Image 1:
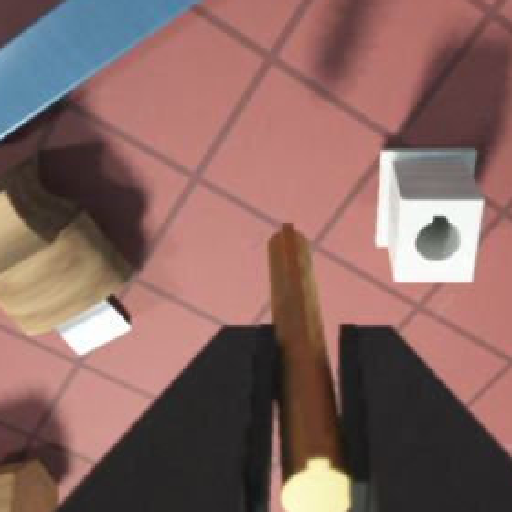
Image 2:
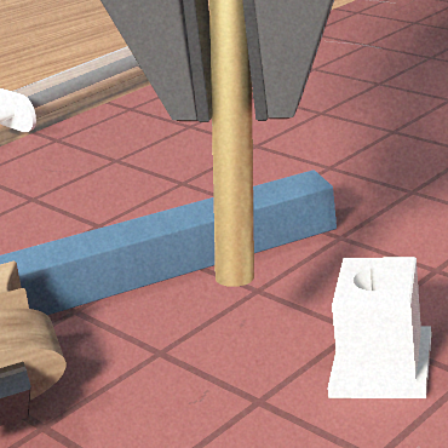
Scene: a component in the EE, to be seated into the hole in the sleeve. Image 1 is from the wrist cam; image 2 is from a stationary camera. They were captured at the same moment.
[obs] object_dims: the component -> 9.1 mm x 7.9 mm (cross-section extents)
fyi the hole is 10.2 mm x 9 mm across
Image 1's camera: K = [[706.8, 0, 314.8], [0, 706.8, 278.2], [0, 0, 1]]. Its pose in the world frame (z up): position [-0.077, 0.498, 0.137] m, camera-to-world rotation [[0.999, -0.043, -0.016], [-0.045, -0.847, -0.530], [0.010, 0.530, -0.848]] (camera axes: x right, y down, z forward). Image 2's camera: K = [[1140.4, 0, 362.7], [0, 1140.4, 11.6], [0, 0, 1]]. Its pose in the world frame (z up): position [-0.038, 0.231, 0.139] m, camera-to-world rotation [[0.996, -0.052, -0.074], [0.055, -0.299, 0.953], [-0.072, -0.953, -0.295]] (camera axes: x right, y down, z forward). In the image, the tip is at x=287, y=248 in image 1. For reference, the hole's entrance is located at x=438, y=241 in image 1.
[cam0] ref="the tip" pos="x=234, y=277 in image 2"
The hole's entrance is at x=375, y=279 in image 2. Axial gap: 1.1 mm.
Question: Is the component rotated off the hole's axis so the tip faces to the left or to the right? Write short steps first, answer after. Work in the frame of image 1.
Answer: Tip at x=287, y=248
50 mm back along its center line: x=308, y=418
If it were straight, that would be at x=278, y=440
The difference has a component of 33.8 px to the right
At about 7.8 px/mm, that's 33.8 / 7.8 = 4.3 mm
Its rear end leans asin(4.3 / 50) = 5° that way, so its tip points to the left
Final answer: left
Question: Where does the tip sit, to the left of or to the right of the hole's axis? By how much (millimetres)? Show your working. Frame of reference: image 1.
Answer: Tip at x=287, y=248, hole at x=438, y=241
Gap along the axis ≈ 1.1 mm
Pushed straight in, it lands at x=287, y=245
Its miss has a component of 149.3 px to the left
Scale that way ≈ 5.29 px/mm
Offset = 149.3 / 5.29 = 28.2 mm
Final answer: 28.2 mm left
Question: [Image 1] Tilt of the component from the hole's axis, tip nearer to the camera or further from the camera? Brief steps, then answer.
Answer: If it were straight, the component would be seen about 30° from end-on
It's seen about 26° from end-on
Its rear end leans 30 - 26 = 4° nearer to the camera, so its tip points further from the camera
Final answer: further
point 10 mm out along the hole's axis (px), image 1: x=447, y=269
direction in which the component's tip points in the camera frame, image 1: [-0.09, -0.47, 0.88]
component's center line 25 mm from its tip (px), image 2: x=232, y=161
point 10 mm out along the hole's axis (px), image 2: x=371, y=234
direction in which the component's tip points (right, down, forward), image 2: [-0.01, 0.97, 0.24]
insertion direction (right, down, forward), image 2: [0.07, 0.95, 0.30]
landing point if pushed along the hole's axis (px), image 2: x=235, y=282
